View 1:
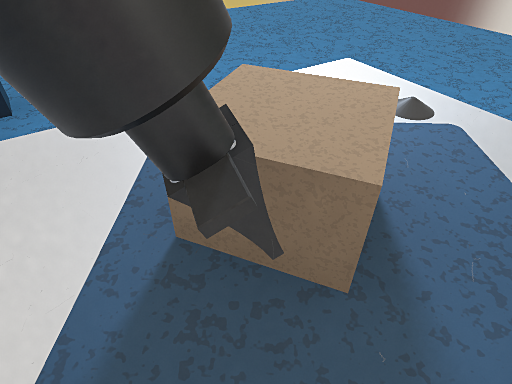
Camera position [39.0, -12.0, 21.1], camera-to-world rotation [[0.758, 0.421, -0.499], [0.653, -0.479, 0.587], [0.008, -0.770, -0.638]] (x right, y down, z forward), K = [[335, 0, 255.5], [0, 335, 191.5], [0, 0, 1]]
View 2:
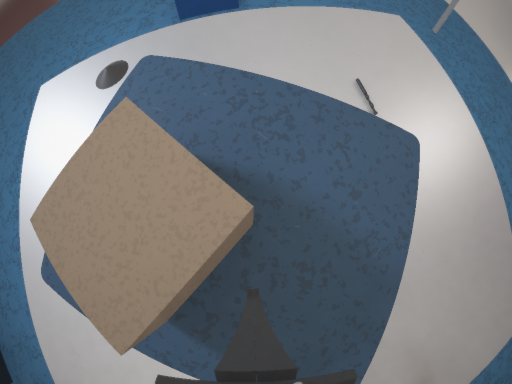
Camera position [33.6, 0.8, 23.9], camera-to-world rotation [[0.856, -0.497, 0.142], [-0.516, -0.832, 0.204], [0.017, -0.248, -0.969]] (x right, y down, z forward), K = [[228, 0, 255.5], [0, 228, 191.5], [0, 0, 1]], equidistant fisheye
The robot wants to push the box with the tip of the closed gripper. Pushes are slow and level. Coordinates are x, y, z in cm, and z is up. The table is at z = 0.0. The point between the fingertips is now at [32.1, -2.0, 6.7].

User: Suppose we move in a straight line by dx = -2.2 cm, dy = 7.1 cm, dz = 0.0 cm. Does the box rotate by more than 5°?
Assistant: Yes

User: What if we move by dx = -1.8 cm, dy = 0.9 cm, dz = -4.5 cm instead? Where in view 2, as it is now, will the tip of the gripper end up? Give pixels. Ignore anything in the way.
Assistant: [231, 285]

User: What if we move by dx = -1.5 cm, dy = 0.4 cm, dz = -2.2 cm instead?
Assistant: [235, 292]

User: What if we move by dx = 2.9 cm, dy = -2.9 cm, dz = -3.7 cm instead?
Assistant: [297, 293]
